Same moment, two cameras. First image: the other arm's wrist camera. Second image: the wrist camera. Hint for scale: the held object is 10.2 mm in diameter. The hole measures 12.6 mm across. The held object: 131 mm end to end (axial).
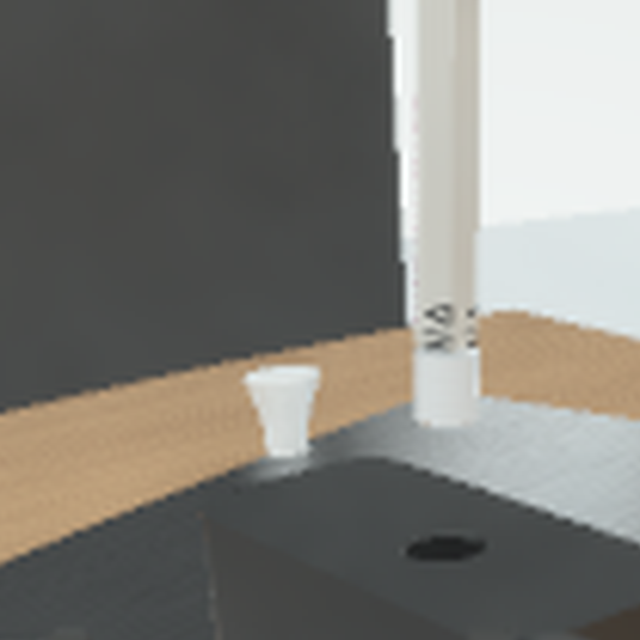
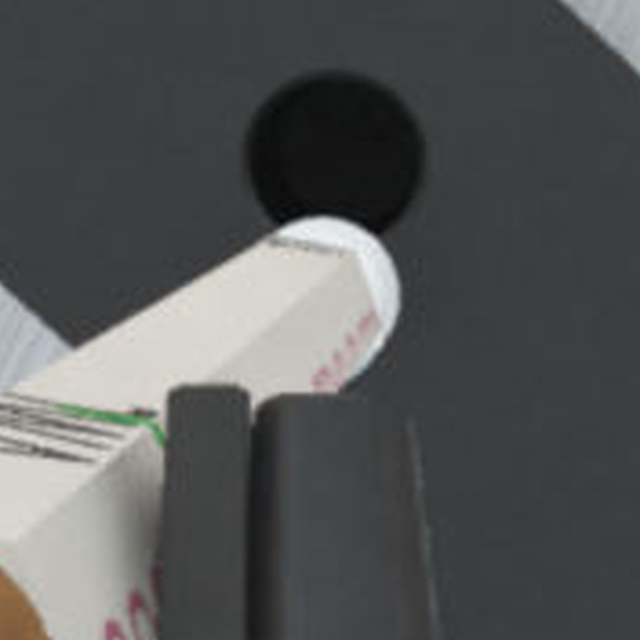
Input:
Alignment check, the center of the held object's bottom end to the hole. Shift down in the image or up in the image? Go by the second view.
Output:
Up
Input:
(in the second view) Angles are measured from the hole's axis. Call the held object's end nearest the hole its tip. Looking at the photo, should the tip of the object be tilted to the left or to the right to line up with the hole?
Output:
To the left.
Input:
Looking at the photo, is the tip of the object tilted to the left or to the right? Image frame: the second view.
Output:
To the right.
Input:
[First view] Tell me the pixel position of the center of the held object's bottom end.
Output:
(446, 423)
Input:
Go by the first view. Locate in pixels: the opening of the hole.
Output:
(444, 546)
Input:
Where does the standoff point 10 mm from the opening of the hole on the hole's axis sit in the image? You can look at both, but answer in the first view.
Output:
(441, 488)
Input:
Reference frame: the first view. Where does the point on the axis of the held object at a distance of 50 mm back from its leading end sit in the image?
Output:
(447, 116)
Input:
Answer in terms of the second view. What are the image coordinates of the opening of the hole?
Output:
(334, 164)
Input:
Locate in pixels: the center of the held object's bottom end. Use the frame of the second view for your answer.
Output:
(323, 294)
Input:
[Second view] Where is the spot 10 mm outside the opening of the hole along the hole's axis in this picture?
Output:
(328, 170)
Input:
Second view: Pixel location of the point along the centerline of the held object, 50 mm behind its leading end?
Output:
(226, 383)
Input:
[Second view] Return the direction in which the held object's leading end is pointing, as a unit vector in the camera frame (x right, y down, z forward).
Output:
[0.09, -0.19, 0.98]
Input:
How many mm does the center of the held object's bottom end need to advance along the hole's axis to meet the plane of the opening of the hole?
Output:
18.6 mm
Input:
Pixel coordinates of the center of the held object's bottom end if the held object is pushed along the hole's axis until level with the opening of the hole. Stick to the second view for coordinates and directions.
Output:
(335, 272)
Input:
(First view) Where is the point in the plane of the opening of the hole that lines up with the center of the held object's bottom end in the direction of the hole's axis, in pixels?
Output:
(451, 529)
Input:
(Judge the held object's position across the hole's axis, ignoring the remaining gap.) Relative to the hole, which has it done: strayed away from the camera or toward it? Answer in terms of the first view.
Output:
away
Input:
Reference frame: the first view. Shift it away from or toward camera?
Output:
Toward
